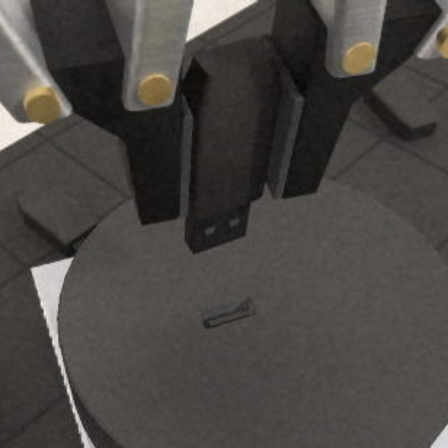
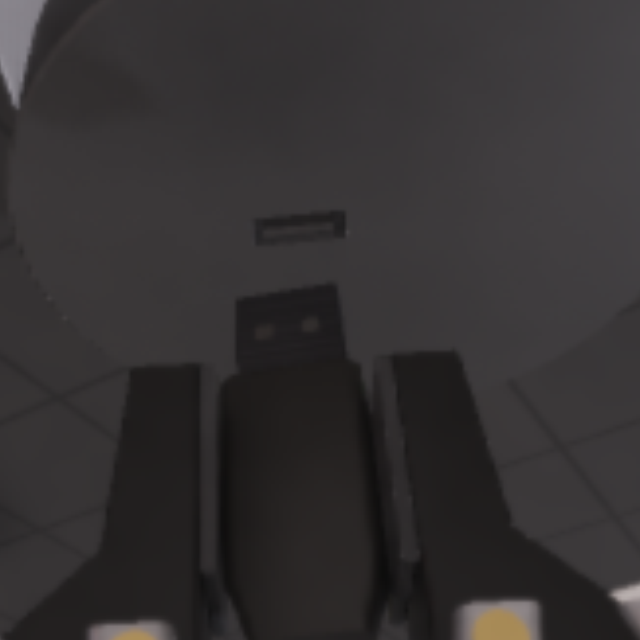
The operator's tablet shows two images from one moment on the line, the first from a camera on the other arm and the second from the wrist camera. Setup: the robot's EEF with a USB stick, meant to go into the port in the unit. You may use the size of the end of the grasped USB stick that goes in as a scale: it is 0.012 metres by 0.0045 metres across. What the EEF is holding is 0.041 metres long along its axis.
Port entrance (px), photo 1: (228,312)
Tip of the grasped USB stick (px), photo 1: (214,238)
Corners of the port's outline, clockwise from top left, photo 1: (197,311), (249,296), (259,313), (205,329)
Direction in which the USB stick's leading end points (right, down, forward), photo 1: [-0.01, 0.52, 0.85]
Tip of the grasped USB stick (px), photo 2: (288,300)
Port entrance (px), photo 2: (298,228)
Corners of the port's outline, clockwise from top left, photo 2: (248,220), (344,210), (347,237), (253,247)
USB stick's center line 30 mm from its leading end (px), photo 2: (305,537)
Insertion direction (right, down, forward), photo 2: [-0.05, -0.74, 0.68]
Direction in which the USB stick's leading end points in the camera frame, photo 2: [-0.06, -0.76, 0.64]
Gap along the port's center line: 18 mm
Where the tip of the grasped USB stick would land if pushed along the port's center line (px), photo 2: (281,196)
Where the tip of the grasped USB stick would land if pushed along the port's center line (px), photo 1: (211,293)

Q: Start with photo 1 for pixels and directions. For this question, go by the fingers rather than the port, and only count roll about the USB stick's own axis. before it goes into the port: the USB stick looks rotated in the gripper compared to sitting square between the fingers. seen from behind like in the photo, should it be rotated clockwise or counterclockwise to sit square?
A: clockwise

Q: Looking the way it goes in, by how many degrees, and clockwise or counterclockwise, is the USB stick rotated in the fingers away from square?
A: It's rotated 10° counterclockwise away from square.

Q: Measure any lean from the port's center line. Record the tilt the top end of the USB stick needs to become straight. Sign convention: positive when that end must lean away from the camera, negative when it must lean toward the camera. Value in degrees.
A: 2°

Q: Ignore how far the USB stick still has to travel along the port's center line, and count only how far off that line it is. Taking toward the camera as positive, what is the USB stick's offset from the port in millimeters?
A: -5 mm

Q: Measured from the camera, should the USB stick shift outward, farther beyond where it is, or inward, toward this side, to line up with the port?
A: Inward

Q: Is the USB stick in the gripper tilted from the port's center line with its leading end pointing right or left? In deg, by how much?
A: Left, 1°

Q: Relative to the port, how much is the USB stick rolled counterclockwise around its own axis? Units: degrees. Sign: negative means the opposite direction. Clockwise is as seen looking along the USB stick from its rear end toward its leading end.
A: 6

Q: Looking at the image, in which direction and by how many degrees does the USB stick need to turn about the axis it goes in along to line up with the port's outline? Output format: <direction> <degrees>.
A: clockwise 6

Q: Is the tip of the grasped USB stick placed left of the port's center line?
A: Yes

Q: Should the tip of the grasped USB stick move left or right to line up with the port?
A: Right

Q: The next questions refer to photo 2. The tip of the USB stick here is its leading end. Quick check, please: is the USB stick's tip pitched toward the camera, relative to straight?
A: Yes

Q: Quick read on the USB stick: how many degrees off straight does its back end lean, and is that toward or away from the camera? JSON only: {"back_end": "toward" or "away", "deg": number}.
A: {"back_end": "away", "deg": 3}
